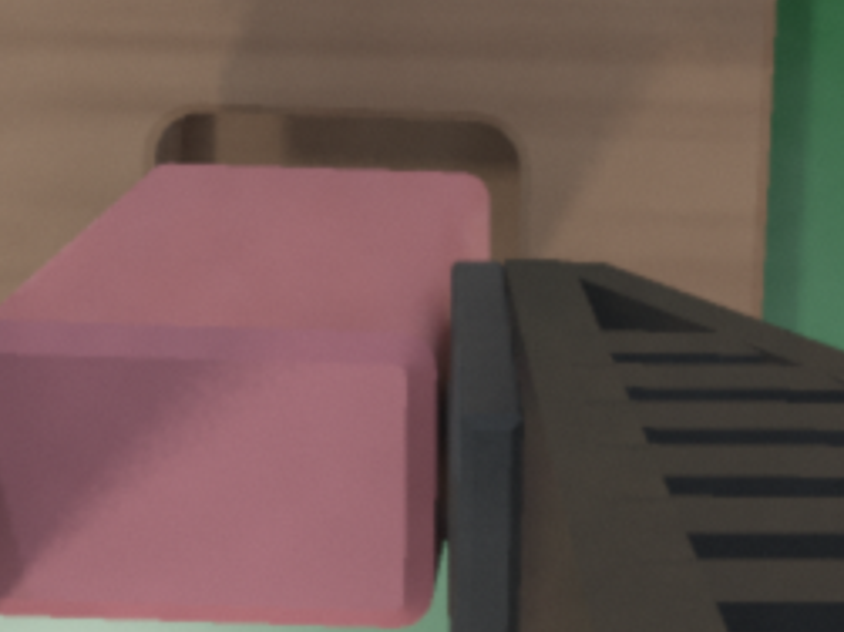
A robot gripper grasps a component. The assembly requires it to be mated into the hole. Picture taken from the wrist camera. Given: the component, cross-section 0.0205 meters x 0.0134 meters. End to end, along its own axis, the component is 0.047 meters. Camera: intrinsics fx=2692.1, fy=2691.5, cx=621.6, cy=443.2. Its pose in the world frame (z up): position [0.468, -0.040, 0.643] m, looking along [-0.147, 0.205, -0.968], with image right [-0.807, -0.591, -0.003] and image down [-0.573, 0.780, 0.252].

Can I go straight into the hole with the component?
Yes. It's lined up and straight, so slide it straight in.

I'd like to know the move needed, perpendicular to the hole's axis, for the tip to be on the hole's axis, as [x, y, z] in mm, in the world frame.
[0.0, 0.1, 0.0]

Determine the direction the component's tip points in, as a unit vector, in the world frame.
[0.00, 0.00, -1.00]

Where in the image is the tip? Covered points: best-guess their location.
(318, 276)

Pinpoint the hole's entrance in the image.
(336, 244)

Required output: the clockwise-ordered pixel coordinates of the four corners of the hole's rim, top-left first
(152, 112), (521, 123), (516, 373), (155, 362)

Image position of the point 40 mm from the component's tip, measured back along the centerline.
(219, 442)

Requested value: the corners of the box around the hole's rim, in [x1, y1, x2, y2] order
[152, 112, 521, 373]

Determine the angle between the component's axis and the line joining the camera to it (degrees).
13°

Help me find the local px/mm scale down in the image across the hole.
15.4

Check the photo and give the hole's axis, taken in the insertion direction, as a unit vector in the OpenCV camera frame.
[0.00, -0.25, 0.97]

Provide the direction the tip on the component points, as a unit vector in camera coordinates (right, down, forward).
[0.00, -0.25, 0.97]

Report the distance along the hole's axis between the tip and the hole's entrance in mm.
Unclear from nearly end-on: roughly 0 to 15 mm. A look from the side would settle it.

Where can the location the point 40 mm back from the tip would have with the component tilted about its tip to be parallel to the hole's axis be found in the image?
(220, 443)

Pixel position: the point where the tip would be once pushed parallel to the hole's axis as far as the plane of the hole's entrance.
(337, 243)

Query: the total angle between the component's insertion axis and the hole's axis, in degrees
0°
